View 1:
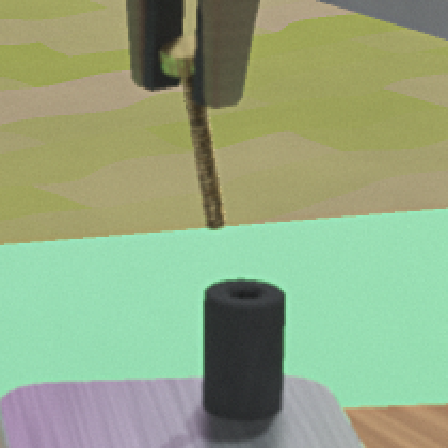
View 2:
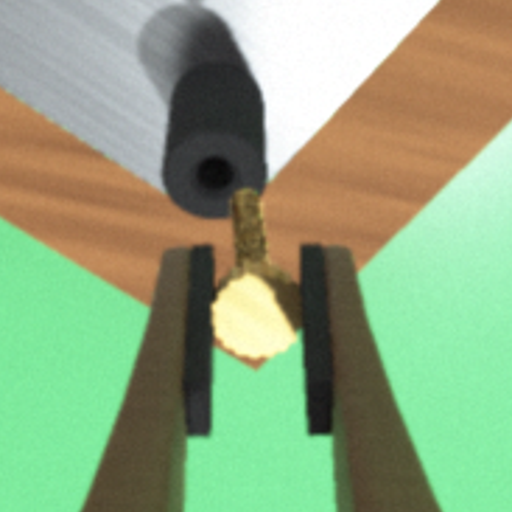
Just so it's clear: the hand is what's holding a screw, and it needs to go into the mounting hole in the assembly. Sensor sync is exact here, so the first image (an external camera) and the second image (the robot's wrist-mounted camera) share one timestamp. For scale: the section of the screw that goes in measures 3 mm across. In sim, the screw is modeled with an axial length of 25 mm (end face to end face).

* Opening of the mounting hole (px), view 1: x=244, y=291
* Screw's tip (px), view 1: x=216, y=226
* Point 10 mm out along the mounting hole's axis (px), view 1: x=246, y=221
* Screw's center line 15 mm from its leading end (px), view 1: x=199, y=121
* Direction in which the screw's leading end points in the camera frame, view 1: [0.10, 0.77, 0.63]
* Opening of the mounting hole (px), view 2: x=214, y=176
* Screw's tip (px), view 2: x=245, y=201
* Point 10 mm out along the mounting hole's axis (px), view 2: x=212, y=228
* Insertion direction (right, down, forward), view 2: [-0.04, -0.57, 0.82]
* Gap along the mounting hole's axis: 9.1 mm
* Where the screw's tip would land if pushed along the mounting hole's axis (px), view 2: x=245, y=155
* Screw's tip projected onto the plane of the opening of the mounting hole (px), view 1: x=215, y=290
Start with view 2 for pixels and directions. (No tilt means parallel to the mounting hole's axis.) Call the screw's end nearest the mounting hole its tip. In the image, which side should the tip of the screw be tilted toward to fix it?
Right
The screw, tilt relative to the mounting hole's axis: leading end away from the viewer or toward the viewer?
Away
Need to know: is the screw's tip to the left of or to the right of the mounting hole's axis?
Right
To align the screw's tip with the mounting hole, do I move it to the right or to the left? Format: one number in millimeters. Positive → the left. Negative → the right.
3.2
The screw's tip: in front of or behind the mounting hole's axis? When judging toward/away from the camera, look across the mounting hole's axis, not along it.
In front
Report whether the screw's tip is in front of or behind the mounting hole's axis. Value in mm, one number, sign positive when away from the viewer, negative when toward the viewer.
-2.6
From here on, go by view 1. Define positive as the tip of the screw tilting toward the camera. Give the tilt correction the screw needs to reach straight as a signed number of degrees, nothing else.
8
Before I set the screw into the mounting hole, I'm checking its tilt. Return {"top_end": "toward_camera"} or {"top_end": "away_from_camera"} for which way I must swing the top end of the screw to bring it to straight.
{"top_end": "away_from_camera"}
